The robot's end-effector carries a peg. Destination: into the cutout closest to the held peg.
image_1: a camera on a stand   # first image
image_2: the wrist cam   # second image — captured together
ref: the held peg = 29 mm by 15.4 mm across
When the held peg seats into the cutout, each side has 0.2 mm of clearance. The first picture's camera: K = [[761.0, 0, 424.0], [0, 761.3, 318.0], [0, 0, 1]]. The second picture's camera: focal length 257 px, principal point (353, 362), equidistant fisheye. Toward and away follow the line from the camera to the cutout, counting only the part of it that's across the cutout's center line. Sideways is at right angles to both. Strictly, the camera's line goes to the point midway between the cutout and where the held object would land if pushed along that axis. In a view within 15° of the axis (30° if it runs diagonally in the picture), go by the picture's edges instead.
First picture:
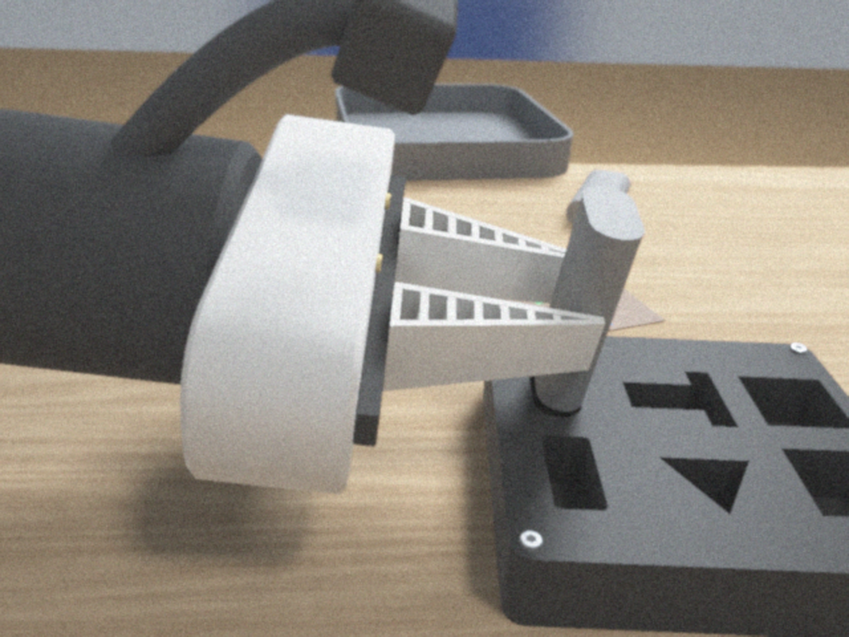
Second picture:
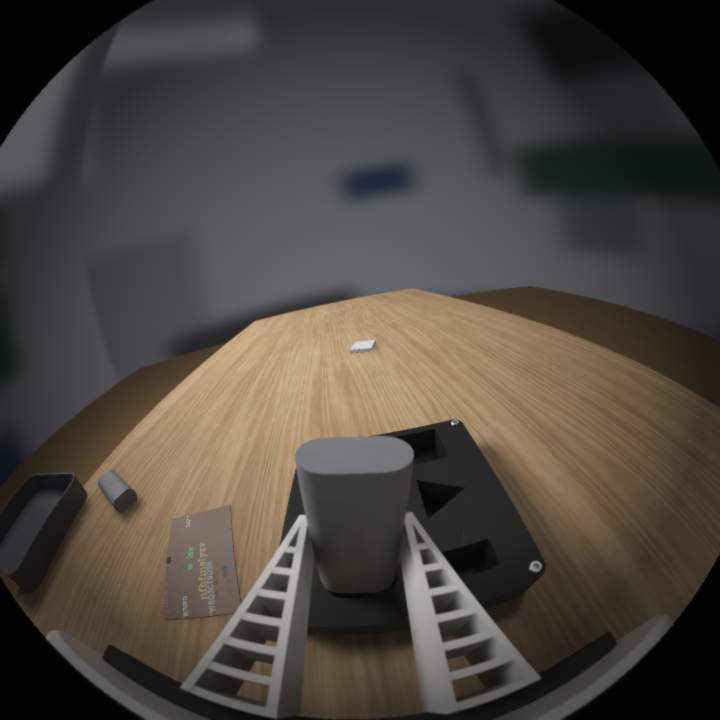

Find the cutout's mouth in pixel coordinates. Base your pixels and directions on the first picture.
(554, 391)

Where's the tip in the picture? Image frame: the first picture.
(557, 380)

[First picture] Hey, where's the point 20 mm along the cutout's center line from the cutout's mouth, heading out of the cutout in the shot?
(562, 340)

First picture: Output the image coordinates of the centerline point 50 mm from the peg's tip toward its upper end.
(598, 256)

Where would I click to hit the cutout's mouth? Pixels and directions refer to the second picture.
(361, 581)

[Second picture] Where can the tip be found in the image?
(357, 577)

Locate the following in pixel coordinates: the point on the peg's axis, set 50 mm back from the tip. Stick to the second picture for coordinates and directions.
(355, 496)

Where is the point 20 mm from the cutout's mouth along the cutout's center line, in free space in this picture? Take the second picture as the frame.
(352, 563)

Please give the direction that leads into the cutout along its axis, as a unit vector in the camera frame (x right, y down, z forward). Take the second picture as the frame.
[0.18, 0.92, 0.35]

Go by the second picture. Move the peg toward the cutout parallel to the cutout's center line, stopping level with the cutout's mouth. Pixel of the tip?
(359, 580)

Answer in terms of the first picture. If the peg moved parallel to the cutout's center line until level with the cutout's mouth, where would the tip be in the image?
(556, 389)

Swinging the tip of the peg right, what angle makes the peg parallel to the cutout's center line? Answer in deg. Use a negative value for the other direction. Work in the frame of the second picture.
+11

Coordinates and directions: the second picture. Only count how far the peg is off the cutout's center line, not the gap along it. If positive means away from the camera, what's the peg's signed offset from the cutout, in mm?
+0.8 mm

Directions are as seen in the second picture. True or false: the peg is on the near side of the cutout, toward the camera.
False

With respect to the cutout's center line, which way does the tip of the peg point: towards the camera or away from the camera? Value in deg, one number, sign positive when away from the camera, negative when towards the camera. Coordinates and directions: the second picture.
-2

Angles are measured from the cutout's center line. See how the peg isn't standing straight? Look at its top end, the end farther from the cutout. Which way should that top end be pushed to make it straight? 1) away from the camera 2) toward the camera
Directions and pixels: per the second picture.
2
